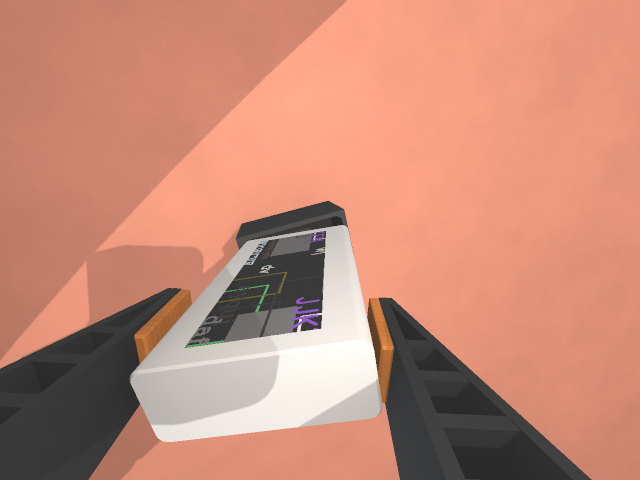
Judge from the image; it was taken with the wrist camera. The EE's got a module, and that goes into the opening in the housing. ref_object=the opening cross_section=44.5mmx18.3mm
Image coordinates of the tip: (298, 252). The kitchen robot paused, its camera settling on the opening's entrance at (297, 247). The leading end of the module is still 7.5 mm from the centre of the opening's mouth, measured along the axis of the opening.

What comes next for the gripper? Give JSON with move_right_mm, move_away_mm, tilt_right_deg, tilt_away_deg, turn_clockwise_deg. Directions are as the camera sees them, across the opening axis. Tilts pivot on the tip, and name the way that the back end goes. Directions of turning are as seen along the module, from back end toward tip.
{"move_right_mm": 0.3, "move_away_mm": 0.2, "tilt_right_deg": 13, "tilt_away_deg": 0, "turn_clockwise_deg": -3}

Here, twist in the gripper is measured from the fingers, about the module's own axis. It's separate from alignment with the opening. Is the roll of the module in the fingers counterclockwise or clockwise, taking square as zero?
Counterclockwise

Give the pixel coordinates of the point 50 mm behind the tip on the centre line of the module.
(278, 321)

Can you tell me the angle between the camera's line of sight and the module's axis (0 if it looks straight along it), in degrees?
21 degrees

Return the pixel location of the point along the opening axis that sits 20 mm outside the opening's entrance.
(303, 261)

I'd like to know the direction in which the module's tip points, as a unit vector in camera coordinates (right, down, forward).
[0.02, -0.32, 0.95]

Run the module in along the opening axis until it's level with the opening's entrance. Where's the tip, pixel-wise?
(297, 247)
